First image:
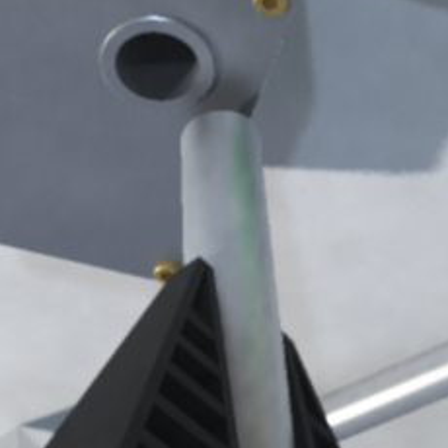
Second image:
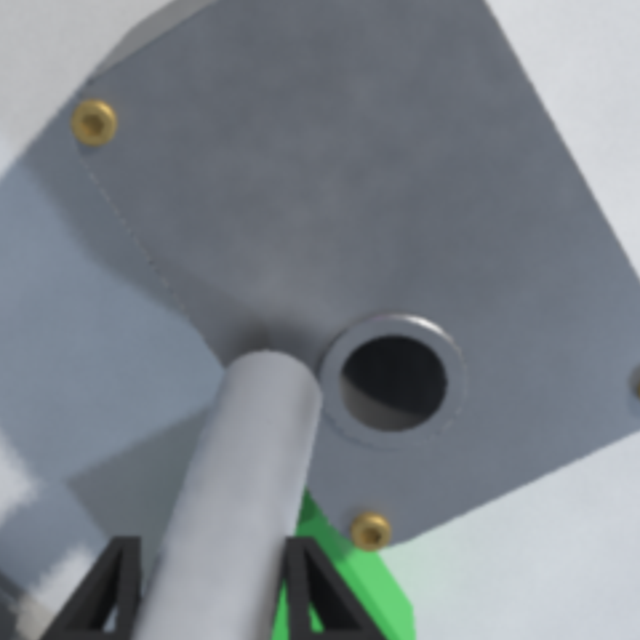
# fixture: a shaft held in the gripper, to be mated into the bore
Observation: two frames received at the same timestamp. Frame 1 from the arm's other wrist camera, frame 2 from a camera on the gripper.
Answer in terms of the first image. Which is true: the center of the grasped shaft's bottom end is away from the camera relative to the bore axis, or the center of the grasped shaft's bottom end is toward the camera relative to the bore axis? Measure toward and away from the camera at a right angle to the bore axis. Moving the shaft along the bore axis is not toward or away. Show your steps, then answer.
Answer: The first image: tip at (220, 140), bore at (157, 67)
The second image: tip at (269, 397), bore at (392, 384)
Let g be the gap along the axis, d the offset away from the first image's camera, and s the offset to the right in the first image
s ≈ 15.0 mm
In the first image it looks 12.3 mm out along the axis: 0.6 g + 0.8 d - 0.05 s = 12.3
In the second image it looks 0.2 mm out along the axis: 0.44 g - 0.76 d + 0.48 s = 0.2
Solving: g = 5.3 mm, d = 12.3 mm
Final answer: Away
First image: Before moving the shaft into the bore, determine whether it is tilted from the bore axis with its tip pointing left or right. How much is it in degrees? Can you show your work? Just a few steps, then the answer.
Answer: Tip at (220, 140)
50 mm back along its center line: (233, 339)
If it were straight, that would be at (201, 332)
The difference has a component of 32.9 px right
At about 5.93 px/mm, that's 32.9 / 5.93 = 5.5 mm
Its rear end leans asin(5.5 / 50) = 6° that way, so its tip points left
Final answer: Left, 6 degrees
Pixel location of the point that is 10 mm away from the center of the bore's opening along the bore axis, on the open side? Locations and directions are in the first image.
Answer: (151, 97)
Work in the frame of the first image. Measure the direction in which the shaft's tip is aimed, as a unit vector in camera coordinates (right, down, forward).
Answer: [-0.06, -0.67, 0.74]
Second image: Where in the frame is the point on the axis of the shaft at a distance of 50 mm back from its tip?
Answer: (212, 596)
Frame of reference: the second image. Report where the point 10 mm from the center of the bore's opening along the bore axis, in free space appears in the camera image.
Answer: (395, 412)
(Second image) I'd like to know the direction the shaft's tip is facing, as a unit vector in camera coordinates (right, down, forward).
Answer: [0.18, -0.44, 0.88]
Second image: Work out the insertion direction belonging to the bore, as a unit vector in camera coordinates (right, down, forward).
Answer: [0.08, -0.39, 0.92]
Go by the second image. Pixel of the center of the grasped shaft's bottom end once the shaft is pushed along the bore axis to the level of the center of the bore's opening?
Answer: (271, 382)
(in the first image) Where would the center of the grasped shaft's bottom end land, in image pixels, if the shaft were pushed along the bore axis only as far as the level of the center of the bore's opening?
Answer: (222, 124)
